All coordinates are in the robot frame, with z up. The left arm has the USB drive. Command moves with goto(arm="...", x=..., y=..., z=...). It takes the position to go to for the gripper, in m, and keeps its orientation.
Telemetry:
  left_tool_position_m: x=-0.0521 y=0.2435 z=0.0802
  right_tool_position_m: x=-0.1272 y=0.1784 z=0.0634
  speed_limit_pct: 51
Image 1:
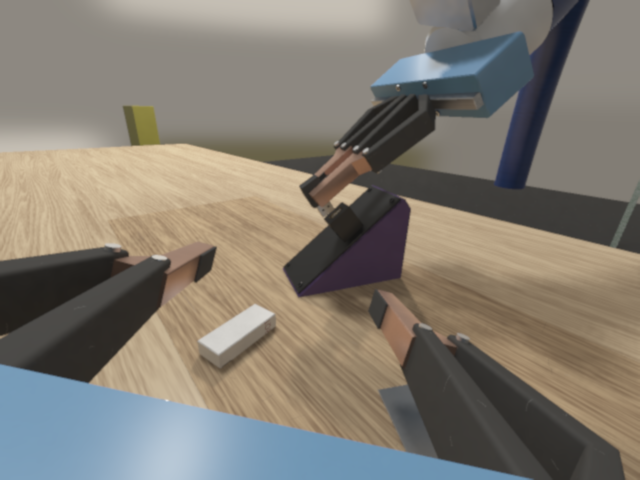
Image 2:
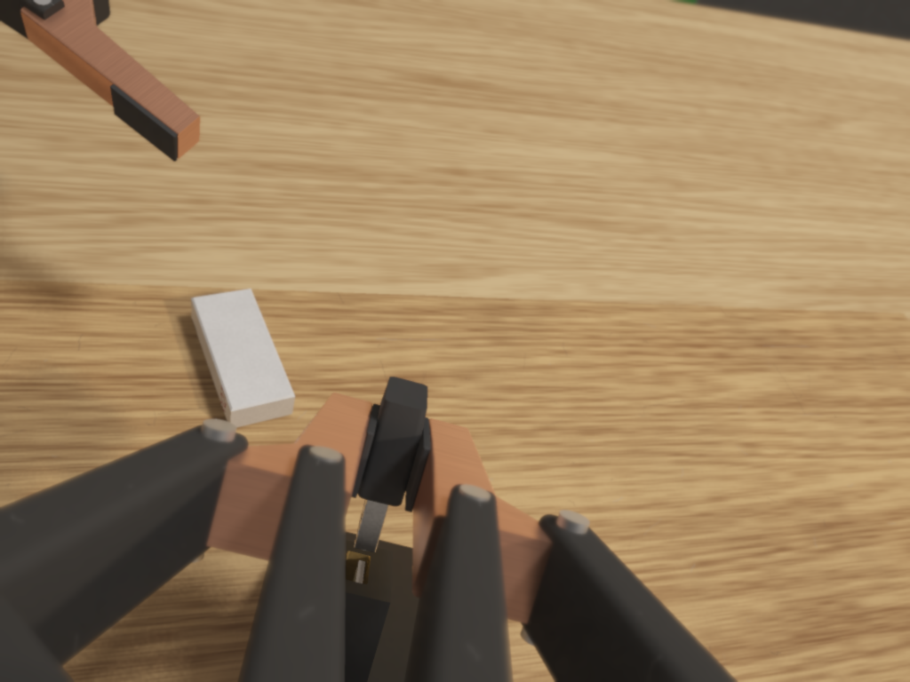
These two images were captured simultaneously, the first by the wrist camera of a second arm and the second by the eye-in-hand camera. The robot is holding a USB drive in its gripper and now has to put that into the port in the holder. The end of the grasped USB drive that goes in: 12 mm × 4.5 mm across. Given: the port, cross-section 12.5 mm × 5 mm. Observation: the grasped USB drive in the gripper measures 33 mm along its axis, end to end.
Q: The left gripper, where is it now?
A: x=-0.0521 y=0.2435 z=0.0802
